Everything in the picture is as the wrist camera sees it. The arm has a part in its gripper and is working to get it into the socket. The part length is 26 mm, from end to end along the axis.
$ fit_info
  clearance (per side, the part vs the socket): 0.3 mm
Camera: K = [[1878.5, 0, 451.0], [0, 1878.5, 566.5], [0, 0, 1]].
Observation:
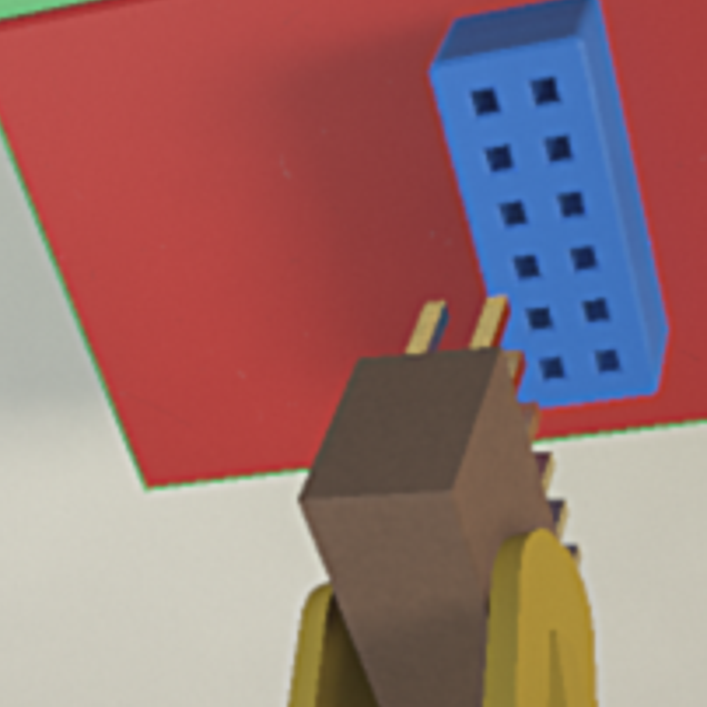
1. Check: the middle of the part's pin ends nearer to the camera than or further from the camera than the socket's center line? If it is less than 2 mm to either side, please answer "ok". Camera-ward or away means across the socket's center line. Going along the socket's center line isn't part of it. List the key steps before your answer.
Leading end at (507, 436), socket at (548, 237)
Gap along the axis ≈ 16.4 mm
Pushed straight in, it lands at (536, 337)
Its miss has a component of 98.9 px further from the camera
Scale that way ≈ 10.21 px/mm
Offset = 98.9 / 10.21 = 9.7 mm
=> further
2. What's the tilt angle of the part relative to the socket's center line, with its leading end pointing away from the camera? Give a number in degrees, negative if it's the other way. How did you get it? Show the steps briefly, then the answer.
If it were straight, the part would be seen about 33° from end-on
It's seen about 41° from end-on
Its back end leans 41 - 33 = 8° further from the camera, so its leading end points nearer to the camera
=> -8
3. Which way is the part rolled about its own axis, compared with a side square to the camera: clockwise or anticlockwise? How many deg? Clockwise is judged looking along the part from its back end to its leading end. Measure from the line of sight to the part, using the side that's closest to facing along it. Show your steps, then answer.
Across its leading end, its midline runs from (469, 438) to (546, 433)
Square to the camera, that would run from (469, 423) to (546, 448)
So it's rolled about 28° anticlockwise
=> anticlockwise, 28 degrees
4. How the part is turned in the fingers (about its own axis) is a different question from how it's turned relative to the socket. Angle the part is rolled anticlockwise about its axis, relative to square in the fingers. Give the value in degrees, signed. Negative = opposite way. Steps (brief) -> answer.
Across its leading end, its midline runs from (469, 438) to (546, 433)
Square in the fingers, that would run from (472, 445) to (544, 426)
So it's rolled about 12° clockwise
=> -12
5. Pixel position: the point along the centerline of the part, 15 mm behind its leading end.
(468, 559)
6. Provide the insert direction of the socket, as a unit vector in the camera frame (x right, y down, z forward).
[0.18, -0.59, 0.79]
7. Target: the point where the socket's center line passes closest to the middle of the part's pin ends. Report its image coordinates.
(519, 331)
